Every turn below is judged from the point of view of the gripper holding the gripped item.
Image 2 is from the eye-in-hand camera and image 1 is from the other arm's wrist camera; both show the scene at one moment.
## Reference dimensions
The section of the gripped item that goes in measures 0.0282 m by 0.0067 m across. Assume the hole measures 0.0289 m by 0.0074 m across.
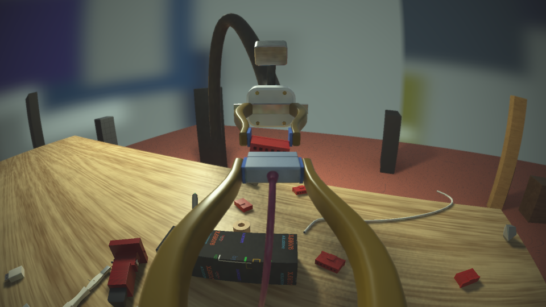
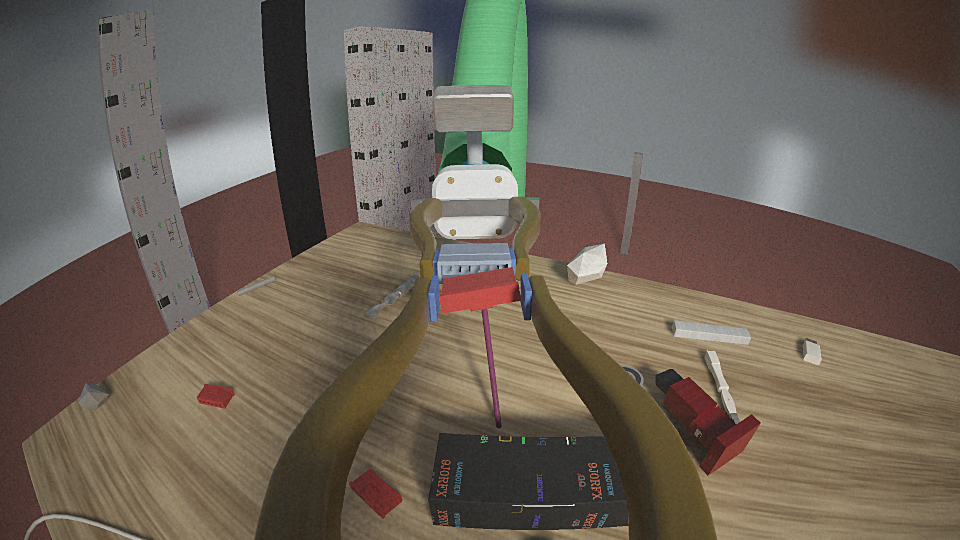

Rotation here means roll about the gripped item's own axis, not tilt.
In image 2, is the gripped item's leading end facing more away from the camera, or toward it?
away
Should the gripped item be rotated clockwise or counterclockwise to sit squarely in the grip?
clockwise
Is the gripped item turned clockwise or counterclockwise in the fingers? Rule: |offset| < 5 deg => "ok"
counterclockwise
